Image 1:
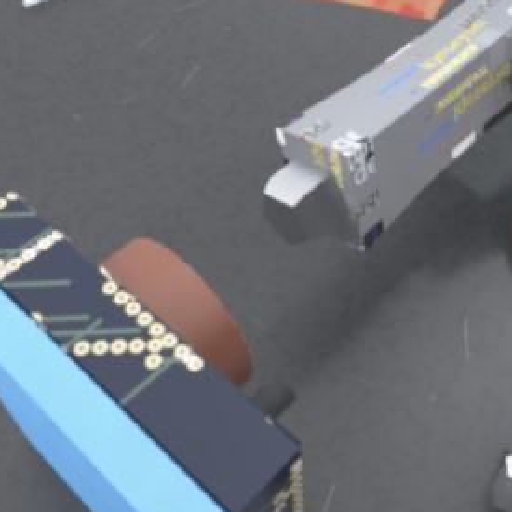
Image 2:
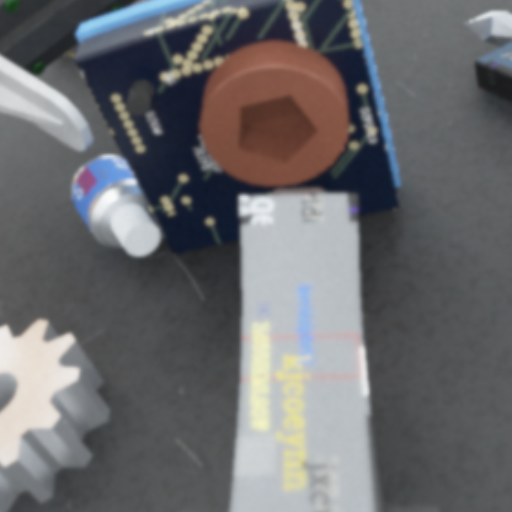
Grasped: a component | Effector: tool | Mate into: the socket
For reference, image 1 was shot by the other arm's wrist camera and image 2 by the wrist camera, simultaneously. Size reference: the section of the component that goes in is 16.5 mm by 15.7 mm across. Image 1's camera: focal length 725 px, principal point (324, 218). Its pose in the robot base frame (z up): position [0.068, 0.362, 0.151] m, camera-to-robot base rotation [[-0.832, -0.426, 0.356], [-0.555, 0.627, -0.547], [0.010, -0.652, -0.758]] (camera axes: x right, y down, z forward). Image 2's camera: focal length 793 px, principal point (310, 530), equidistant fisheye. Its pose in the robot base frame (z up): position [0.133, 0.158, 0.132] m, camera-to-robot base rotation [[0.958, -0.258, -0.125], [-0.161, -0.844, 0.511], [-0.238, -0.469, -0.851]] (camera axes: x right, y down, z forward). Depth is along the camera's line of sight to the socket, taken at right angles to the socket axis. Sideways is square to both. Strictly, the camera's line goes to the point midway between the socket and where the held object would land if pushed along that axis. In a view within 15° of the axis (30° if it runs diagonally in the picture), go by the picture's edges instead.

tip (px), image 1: (283, 220)
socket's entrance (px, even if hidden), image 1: (190, 310)
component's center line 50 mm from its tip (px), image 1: (428, 104)
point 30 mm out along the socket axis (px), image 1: (304, 217)
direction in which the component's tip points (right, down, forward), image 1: [-0.67, 0.56, -0.49]
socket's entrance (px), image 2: (274, 129)
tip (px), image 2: (299, 212)
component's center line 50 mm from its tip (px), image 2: (304, 412)
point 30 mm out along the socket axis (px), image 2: (273, 209)
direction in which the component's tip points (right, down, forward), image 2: [-0.03, -0.87, 0.48]
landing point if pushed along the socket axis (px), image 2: (297, 136)
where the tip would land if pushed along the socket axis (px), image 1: (177, 306)
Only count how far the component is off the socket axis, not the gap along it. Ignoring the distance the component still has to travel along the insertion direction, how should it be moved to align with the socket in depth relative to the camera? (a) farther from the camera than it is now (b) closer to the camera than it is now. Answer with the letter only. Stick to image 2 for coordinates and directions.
b
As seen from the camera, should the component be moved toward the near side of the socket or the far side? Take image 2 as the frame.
near
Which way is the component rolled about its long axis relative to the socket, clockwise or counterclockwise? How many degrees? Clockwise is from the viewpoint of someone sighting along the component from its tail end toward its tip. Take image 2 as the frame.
clockwise, 13°
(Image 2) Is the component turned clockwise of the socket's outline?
Yes.
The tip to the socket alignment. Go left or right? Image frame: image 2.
left
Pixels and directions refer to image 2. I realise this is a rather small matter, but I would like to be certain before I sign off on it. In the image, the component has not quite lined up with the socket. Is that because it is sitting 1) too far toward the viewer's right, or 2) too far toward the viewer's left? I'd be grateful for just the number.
1
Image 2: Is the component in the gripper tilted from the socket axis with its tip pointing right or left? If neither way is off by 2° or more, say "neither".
neither
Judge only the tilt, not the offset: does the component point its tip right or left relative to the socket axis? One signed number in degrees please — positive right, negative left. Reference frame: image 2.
0
